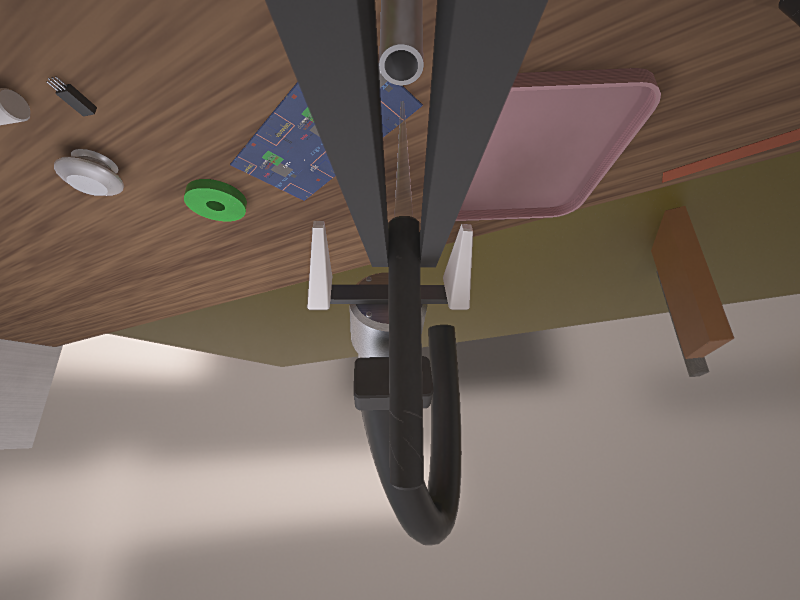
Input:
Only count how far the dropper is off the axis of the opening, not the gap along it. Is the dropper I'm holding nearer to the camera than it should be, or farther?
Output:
It's farther than it should be.

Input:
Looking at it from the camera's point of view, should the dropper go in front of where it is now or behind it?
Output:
front

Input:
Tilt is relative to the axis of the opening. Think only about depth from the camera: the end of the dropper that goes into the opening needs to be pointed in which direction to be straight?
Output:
Away from the camera

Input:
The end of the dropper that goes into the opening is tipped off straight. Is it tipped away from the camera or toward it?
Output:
toward
